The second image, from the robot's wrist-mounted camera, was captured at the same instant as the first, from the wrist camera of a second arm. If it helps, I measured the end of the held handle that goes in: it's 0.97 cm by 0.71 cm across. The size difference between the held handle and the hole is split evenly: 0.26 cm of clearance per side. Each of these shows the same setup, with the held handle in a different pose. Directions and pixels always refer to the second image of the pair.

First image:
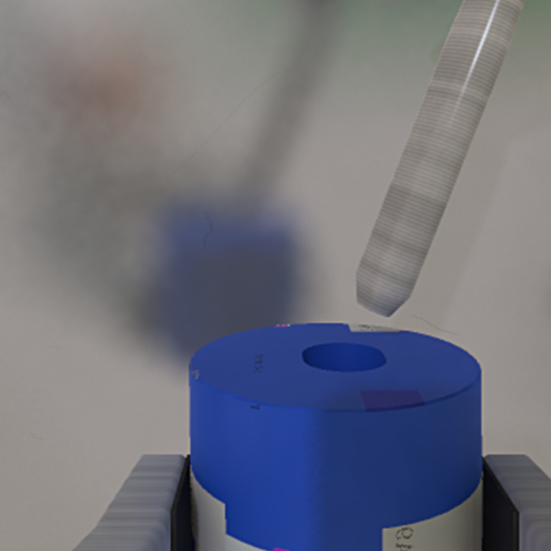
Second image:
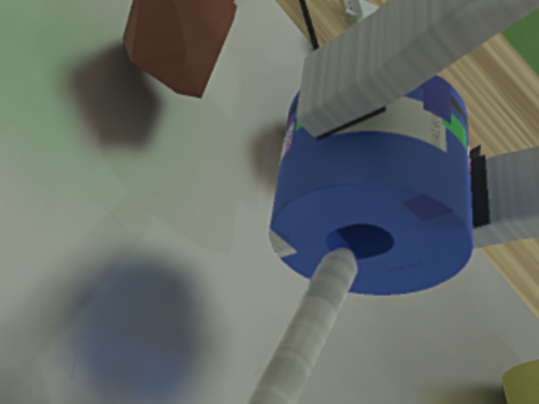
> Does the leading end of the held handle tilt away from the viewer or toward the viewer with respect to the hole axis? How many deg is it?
Away, 18°
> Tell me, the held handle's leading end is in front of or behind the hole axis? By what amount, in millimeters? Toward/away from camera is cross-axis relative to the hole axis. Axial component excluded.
In front, 3.3 mm
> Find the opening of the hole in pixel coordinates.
(359, 241)
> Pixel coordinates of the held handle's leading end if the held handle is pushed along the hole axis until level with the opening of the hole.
(344, 231)

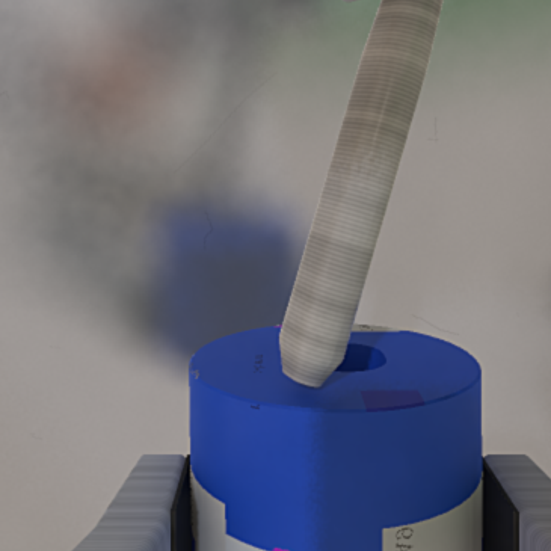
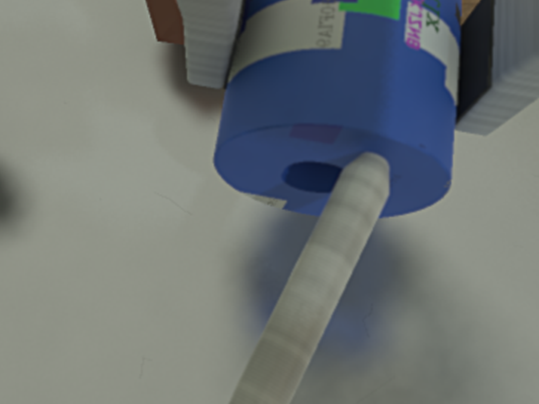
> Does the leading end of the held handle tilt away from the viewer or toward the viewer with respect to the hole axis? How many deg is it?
0°
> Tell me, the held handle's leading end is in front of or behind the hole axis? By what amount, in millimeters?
In front, 12.8 mm
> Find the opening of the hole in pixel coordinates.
(315, 177)
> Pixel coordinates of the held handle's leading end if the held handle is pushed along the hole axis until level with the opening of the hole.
(376, 154)

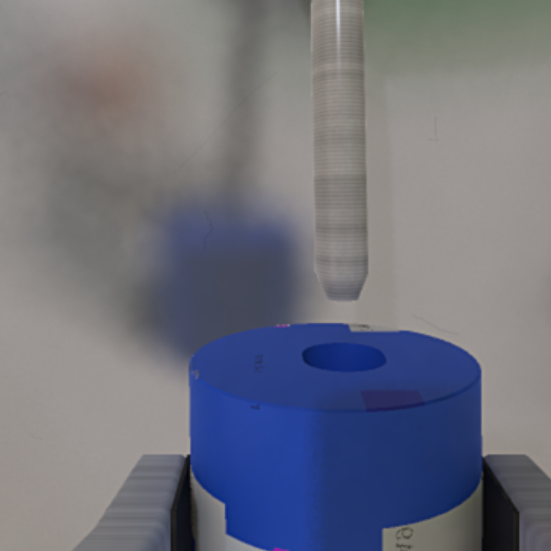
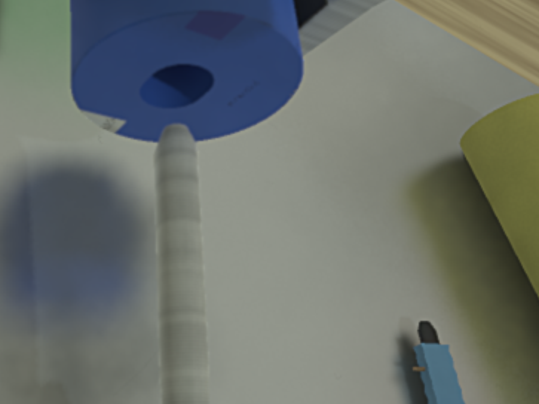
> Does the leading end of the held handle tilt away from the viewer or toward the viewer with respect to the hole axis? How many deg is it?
Toward, 3°
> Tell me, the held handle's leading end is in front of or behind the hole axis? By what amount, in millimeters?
Behind, 1.4 mm
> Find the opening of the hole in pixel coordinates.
(176, 87)
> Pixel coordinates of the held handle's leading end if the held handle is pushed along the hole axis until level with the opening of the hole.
(171, 92)

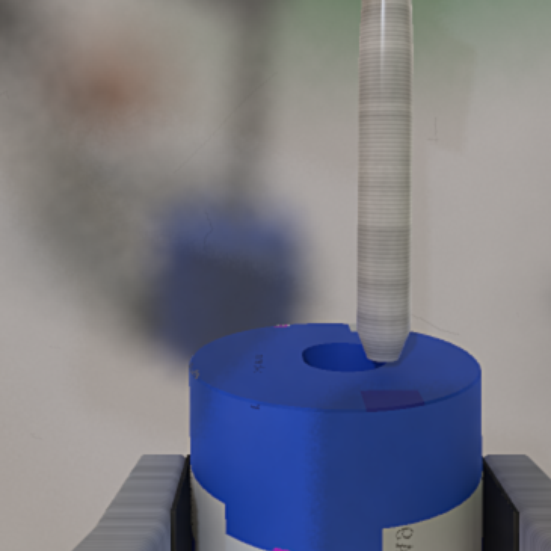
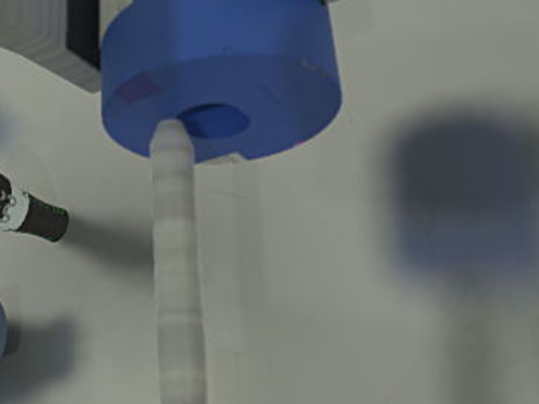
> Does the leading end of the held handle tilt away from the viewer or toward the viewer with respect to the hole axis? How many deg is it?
Toward, 2°
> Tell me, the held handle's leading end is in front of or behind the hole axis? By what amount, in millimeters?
In front, 3.3 mm
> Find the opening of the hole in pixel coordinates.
(212, 122)
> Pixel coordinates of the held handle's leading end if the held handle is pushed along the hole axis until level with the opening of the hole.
(170, 117)
